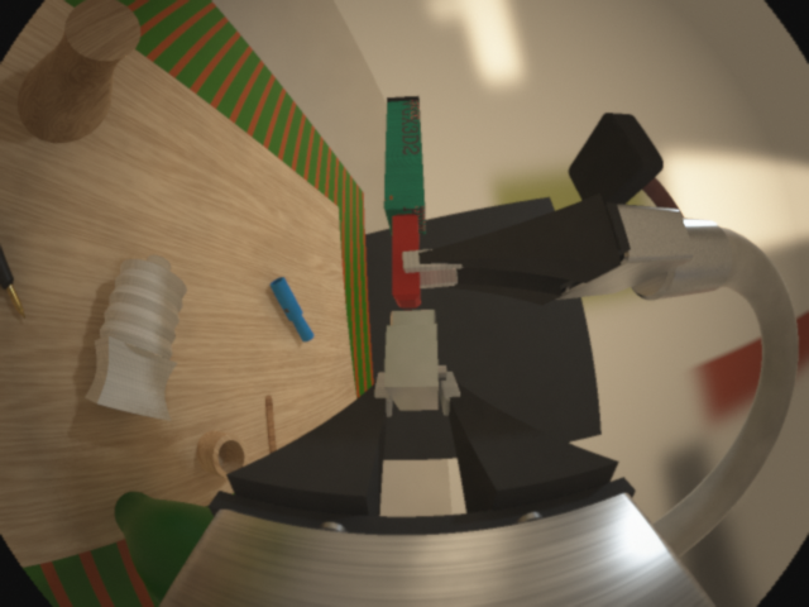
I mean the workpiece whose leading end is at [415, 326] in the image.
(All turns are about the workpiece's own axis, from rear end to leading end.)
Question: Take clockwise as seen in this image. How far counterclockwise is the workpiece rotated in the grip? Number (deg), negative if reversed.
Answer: 6
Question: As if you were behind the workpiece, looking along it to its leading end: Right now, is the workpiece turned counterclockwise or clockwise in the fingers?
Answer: counterclockwise
